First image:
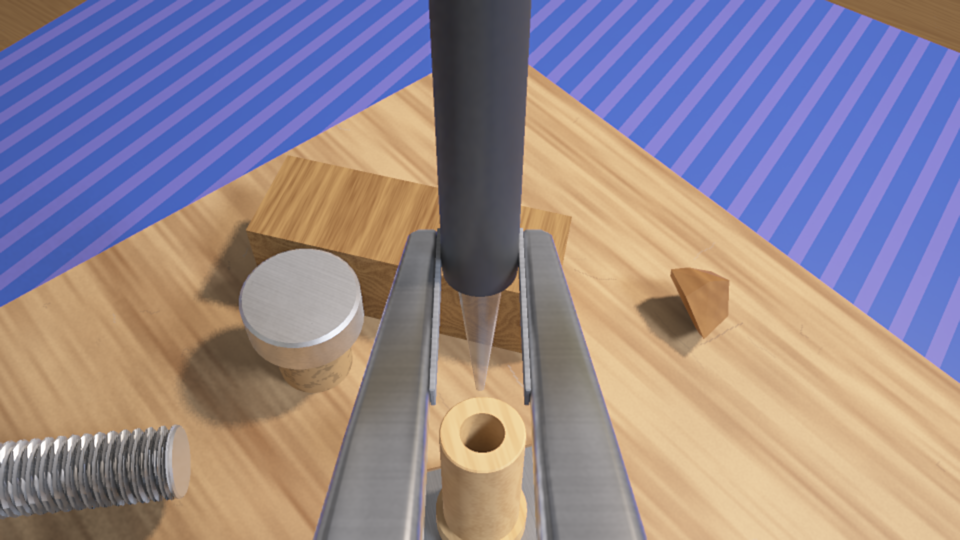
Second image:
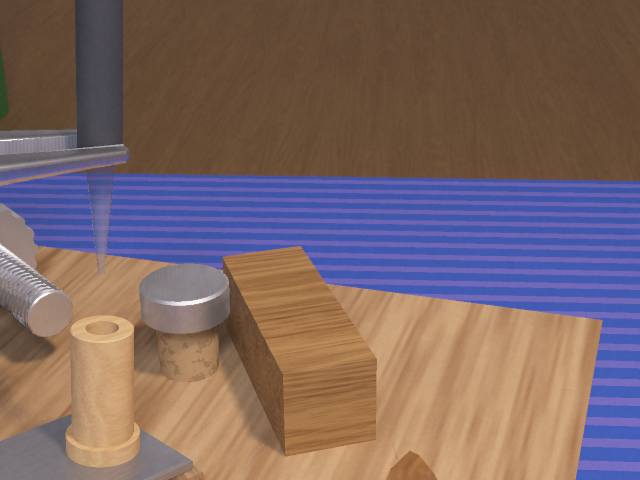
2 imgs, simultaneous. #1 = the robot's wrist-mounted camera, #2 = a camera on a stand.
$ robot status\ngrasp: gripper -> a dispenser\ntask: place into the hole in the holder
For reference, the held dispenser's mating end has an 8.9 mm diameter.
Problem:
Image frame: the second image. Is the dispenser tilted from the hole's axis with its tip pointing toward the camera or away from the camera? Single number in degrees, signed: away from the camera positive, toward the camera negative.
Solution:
0
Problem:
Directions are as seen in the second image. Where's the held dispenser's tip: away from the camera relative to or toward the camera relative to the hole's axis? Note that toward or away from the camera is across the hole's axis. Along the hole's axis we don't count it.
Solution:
Away
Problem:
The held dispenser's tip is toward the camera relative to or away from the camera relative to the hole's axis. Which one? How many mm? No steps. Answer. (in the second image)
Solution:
Away, 1 mm
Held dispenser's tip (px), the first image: (479, 387)
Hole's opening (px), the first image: (482, 432)
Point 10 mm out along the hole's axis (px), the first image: (482, 408)
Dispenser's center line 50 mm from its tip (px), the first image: (479, 219)
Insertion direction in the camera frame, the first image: [-0.01, 0.67, 0.74]
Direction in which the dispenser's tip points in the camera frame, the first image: [0.00, 0.67, 0.74]
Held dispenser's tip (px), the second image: (101, 274)
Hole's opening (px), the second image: (102, 327)
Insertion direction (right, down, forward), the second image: [-0.06, 0.94, 0.35]
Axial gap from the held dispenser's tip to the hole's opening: 18 mm
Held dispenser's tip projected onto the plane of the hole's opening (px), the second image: (101, 327)
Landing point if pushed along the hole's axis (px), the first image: (479, 432)
